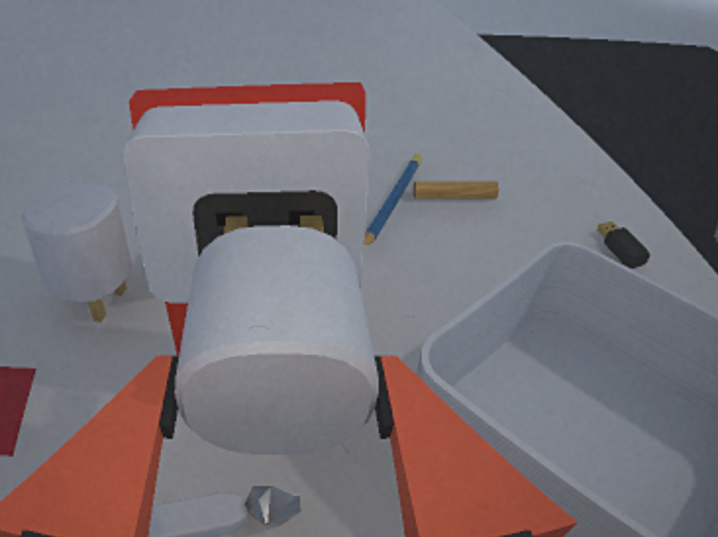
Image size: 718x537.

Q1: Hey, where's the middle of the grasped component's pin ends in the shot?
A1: (273, 245)
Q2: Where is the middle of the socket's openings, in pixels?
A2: (266, 244)
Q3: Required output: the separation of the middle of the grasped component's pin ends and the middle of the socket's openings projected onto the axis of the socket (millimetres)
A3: 2 mm
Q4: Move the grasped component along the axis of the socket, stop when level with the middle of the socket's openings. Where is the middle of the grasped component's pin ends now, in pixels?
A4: (273, 242)
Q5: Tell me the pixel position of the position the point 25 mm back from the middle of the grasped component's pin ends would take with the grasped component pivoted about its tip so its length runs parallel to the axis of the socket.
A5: (274, 300)
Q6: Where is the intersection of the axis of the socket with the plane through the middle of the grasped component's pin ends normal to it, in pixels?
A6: (266, 247)
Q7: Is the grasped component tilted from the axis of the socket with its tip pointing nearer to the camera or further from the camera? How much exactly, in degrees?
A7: Nearer, 1°
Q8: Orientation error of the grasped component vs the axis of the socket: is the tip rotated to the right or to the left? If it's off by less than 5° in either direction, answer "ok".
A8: ok
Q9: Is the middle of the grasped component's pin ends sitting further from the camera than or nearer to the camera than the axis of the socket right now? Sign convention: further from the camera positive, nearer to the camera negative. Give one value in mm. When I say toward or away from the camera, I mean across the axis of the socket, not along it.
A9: -1
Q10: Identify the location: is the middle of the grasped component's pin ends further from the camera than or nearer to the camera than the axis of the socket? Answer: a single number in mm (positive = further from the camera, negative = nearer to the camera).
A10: -1
